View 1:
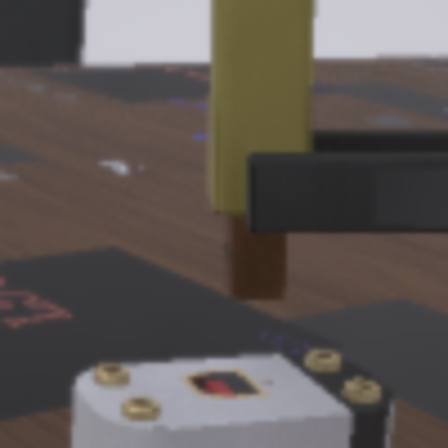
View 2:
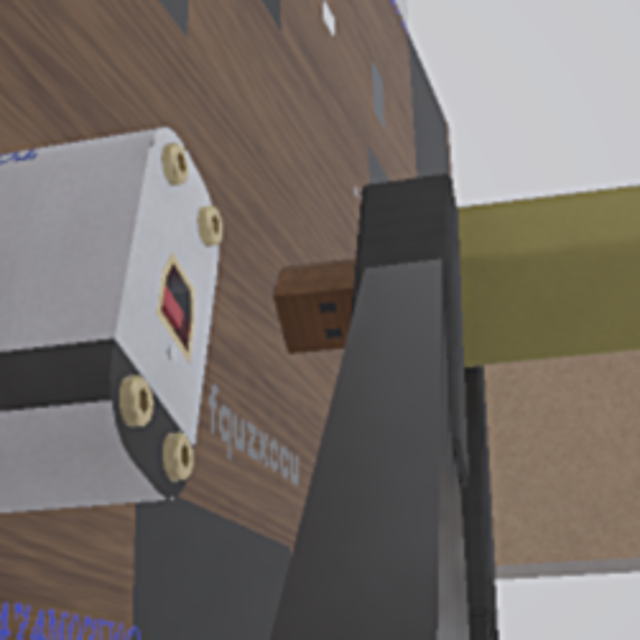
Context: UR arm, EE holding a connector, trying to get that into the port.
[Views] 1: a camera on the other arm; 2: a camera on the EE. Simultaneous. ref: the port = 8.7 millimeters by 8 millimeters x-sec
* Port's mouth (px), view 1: (222,384)
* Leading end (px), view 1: (254,293)
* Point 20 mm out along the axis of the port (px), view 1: (234,245)
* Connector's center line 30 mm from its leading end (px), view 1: (260,72)
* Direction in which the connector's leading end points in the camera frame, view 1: [-0.02, 0.98, 0.20]
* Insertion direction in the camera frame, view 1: [-0.08, 0.97, 0.25]
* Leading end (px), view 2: (283,305)
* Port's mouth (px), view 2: (178,304)
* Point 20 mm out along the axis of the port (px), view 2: (344,283)
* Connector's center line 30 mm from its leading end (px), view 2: (557,275)
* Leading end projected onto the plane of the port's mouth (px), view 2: (170,319)
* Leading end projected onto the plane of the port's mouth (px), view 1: (245,386)
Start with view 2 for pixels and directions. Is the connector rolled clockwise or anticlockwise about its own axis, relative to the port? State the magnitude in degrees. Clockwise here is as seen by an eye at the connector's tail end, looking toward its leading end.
Clockwise, 18°
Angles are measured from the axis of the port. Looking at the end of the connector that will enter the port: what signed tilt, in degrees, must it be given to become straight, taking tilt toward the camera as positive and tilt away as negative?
-5°
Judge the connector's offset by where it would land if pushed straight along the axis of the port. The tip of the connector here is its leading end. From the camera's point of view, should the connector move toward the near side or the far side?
Toward the far side.
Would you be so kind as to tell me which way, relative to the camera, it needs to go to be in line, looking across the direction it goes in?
Away from the camera
